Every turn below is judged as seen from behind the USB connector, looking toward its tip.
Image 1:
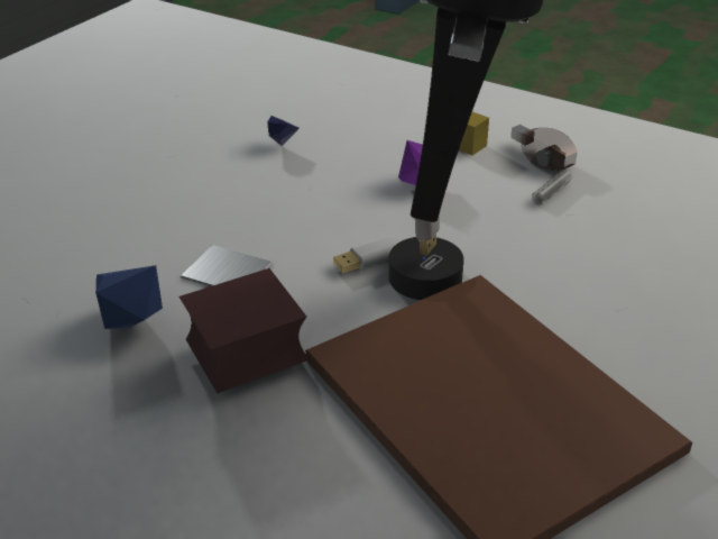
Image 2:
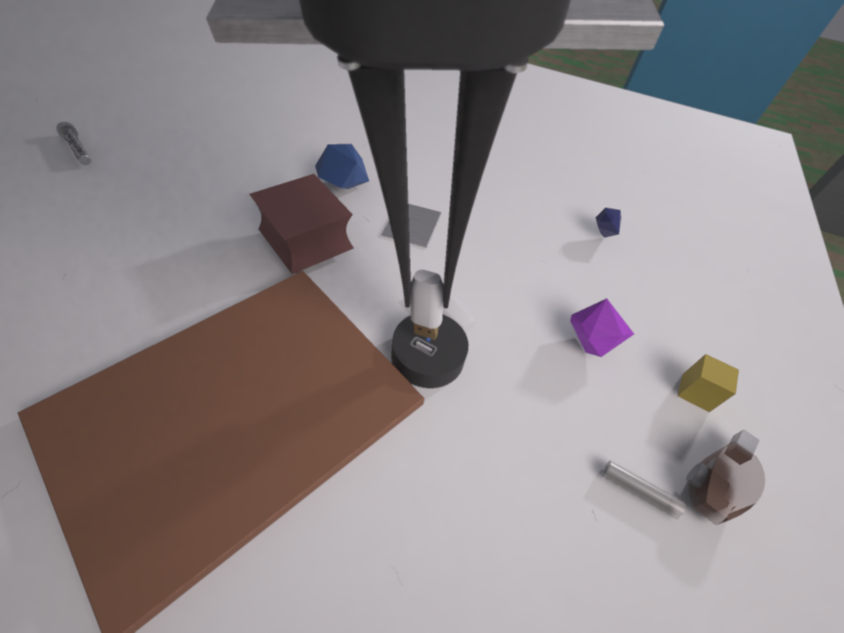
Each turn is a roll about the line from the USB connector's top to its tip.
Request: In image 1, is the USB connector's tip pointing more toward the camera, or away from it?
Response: away

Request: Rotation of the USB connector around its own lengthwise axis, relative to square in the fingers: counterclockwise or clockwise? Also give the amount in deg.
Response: clockwise, 21 degrees
